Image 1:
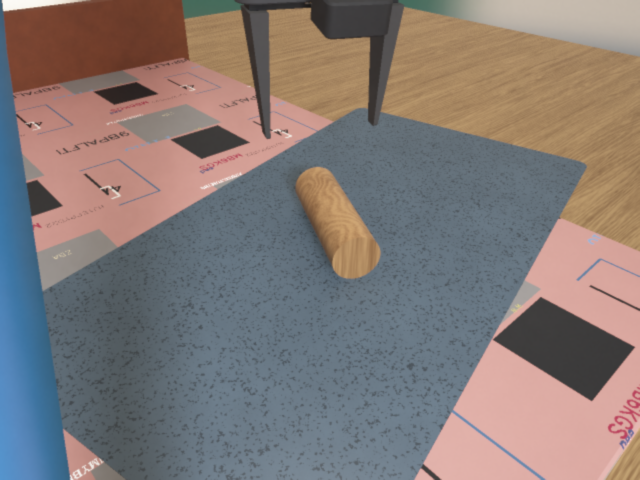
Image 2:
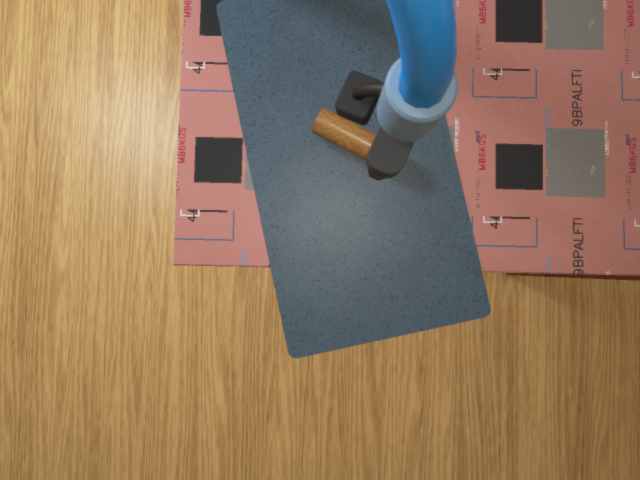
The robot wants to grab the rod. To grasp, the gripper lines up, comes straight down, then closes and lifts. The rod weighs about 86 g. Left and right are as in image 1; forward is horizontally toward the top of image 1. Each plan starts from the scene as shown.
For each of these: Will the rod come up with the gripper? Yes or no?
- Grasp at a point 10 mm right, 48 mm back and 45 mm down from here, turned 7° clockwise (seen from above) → No
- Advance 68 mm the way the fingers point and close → Yes
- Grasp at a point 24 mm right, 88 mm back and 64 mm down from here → Yes
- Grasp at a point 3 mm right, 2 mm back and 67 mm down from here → Yes
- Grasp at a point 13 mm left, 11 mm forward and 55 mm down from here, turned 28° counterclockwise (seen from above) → No
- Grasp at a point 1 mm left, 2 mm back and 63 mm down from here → Yes
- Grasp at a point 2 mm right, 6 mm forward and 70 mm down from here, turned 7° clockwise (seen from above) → Yes
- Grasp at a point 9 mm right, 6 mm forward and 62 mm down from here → Yes
